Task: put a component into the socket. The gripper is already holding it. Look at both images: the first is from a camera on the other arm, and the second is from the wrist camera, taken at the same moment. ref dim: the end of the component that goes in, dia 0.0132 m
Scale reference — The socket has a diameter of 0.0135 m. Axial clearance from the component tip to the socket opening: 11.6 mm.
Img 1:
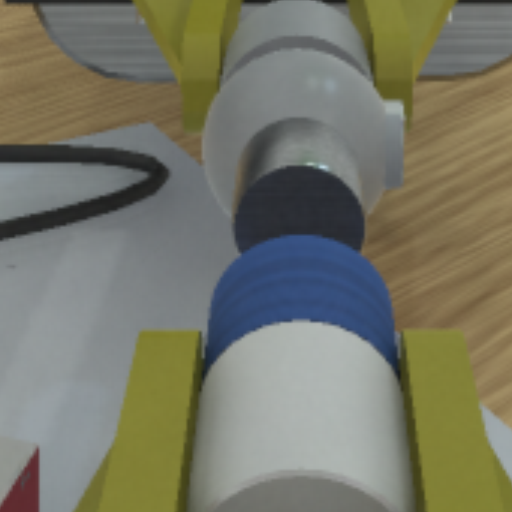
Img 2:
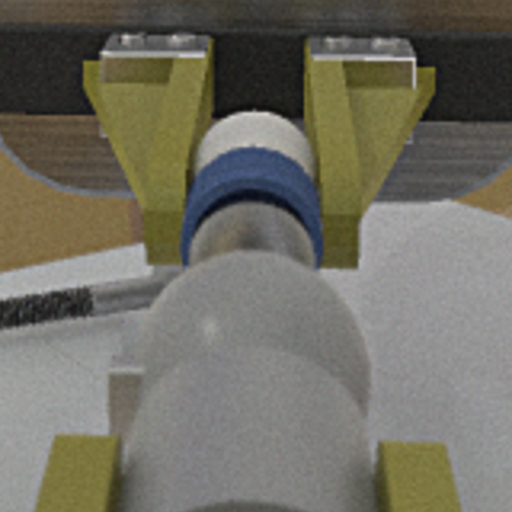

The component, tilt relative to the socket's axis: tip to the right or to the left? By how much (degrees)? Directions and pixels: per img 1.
0 degrees

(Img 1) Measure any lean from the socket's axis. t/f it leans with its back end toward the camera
false

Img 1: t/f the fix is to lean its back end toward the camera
true

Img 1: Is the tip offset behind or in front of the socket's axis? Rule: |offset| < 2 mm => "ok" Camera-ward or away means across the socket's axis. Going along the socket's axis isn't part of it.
In front
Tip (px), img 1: (299, 228)
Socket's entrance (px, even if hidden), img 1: (301, 317)
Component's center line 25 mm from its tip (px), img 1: (297, 144)
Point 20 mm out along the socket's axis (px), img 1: (301, 212)
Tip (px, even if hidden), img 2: (251, 258)
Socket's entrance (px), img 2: (251, 246)
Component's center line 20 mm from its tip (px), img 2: (250, 353)
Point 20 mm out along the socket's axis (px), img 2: (248, 311)
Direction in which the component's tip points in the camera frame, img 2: [0.02, -0.24, 0.97]
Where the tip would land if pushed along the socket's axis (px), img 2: (253, 224)
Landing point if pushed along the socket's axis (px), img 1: (299, 291)
